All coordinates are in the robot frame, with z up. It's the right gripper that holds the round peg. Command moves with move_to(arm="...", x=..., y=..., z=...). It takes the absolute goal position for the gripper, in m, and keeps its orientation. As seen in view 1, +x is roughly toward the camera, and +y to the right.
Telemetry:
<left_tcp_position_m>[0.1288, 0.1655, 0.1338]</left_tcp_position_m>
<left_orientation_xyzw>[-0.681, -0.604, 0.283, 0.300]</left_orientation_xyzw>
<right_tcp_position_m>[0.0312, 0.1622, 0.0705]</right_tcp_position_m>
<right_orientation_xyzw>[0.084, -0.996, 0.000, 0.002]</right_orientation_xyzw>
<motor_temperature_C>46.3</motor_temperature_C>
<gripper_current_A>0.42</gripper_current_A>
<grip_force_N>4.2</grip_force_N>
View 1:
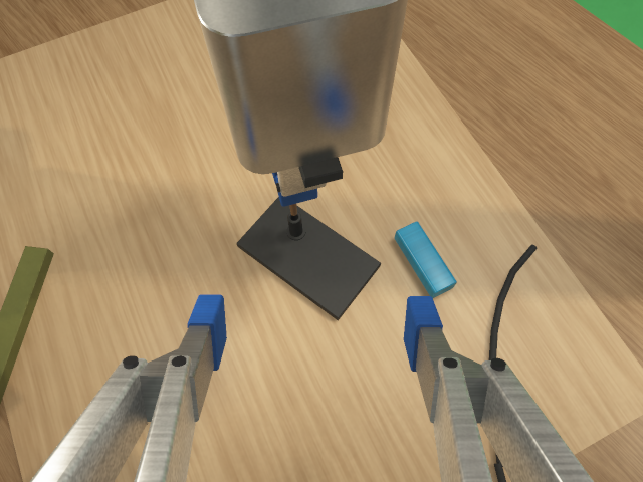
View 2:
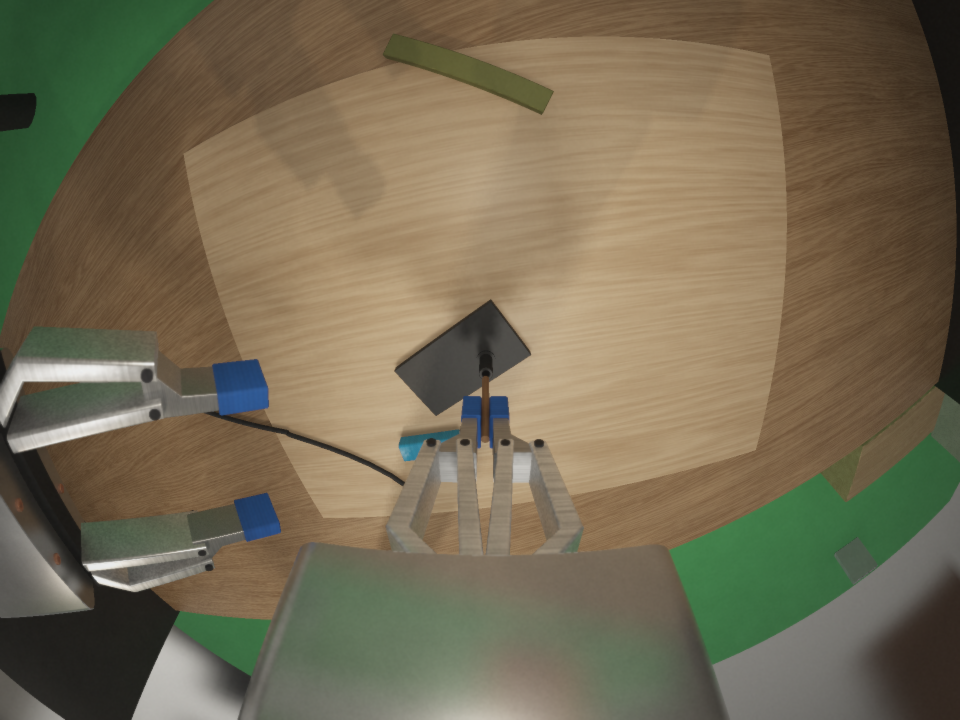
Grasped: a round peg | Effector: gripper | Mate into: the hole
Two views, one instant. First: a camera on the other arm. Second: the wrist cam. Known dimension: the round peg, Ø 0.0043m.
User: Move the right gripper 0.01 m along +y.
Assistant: move_to(arm="right", x=0.0312, y=0.1722, z=0.0705)

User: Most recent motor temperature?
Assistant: 46.3 C
